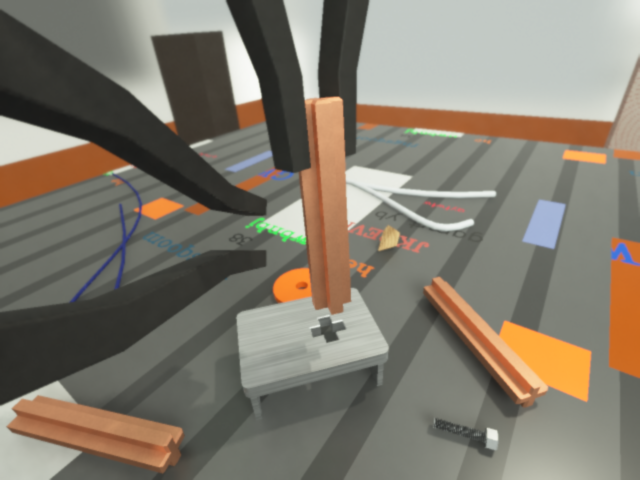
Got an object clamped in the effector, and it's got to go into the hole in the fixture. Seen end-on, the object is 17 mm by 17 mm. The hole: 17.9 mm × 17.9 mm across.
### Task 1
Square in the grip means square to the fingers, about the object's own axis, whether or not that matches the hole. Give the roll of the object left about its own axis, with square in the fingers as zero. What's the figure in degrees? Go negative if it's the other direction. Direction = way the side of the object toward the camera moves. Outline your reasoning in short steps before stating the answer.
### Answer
Across its tip, its midline runs from (316,307) to (347,300)
Square in the fingers, that would run from (320,312) to (342,296)
So it's rolled about 29° left
Answer: 29
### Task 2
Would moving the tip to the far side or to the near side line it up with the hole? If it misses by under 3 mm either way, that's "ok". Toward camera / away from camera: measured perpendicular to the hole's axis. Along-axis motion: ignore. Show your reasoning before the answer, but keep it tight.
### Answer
Tip at (331,304), hole at (327,328)
Gap along the axis ≈ 27.4 mm
Pushed straight in, it lands at (334,344)
Its miss has a component of 16.8 px to the near side
Scale that way ≈ 1.49 px/mm
Offset = 16.8 / 1.49 = 11.3 mm
Answer: Far side
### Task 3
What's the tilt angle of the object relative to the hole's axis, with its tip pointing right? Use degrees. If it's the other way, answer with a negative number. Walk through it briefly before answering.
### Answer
Tip at (331,304)
50 mm back along its center line: (324,201)
If it were straight, that would be at (326,206)
The difference has a component of 2.0 px left
At about 2.58 px/mm, that's 2.0 / 2.58 = 0.8 mm
Its back end leans asin(0.8 / 50) = 1° that way, so its tip points right
Answer: 1
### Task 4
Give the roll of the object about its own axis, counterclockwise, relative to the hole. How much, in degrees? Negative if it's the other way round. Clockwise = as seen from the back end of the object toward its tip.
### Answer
1
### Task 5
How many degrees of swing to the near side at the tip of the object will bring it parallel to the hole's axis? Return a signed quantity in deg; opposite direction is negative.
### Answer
-6
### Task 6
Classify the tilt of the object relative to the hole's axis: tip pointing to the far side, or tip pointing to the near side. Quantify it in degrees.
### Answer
6° to the near side
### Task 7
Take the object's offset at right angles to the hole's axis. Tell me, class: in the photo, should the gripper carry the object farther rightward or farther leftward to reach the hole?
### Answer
It should carry it farther leftward.
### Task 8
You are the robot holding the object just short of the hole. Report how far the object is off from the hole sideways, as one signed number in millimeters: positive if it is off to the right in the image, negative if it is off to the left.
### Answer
+2.6 mm
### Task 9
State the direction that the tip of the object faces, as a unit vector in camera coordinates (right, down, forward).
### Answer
[0.08, 0.89, 0.44]
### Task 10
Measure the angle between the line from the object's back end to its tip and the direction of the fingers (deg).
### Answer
0
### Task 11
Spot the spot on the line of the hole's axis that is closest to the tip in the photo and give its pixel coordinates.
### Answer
(325,288)
